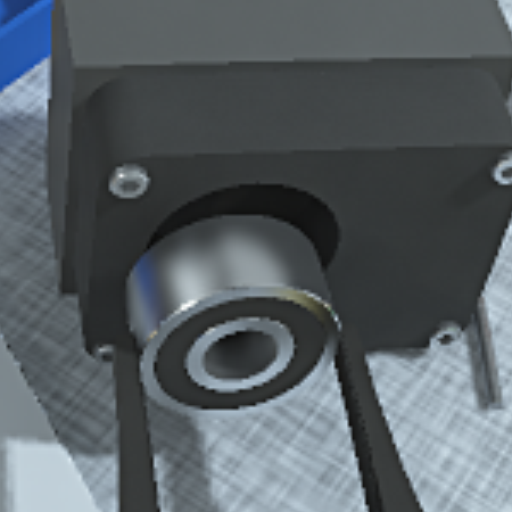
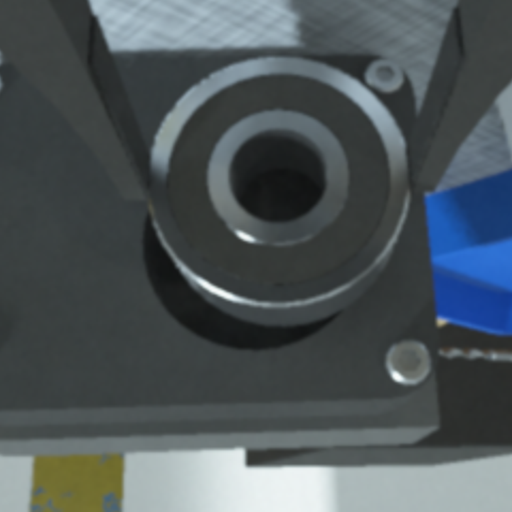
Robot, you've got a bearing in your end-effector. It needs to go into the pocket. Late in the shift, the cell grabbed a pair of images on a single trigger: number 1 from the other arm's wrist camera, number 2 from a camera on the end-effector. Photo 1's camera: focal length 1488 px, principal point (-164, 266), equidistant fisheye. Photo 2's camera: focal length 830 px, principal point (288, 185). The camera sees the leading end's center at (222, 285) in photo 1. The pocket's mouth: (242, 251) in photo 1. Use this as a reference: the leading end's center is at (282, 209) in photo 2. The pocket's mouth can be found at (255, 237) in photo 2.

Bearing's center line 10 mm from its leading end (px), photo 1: (232, 325)
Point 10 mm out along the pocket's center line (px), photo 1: (251, 292)
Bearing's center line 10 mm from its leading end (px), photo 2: (279, 190)
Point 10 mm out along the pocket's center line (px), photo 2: (253, 217)
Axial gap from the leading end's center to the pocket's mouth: 6 mm
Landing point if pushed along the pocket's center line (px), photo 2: (282, 221)
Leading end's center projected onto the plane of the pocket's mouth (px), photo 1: (217, 261)

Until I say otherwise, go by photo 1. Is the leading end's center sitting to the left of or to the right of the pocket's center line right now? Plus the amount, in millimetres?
Left, 5 mm

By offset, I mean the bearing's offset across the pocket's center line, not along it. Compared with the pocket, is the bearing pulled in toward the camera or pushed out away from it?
Pushed out

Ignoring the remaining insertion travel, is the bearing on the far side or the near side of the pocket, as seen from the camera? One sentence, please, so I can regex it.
It is on the far side.

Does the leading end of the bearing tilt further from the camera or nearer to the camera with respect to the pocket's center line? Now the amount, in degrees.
Further, 3°
